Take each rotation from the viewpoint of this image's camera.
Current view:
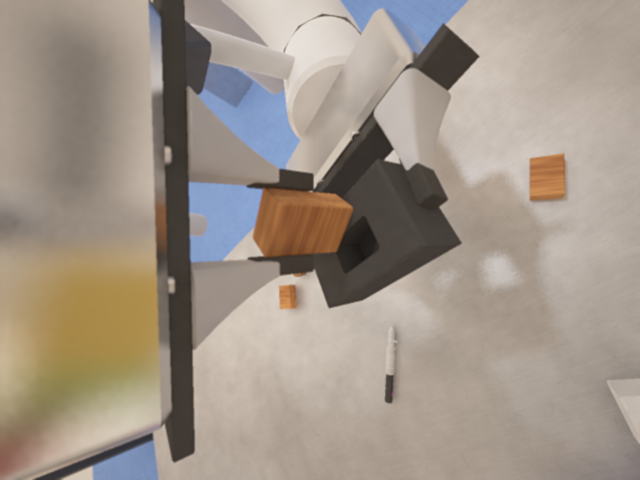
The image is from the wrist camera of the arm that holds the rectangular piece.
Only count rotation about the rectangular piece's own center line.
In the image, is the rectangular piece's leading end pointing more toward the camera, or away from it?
away
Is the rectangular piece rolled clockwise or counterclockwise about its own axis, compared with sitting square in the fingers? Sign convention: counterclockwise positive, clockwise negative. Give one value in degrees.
-30
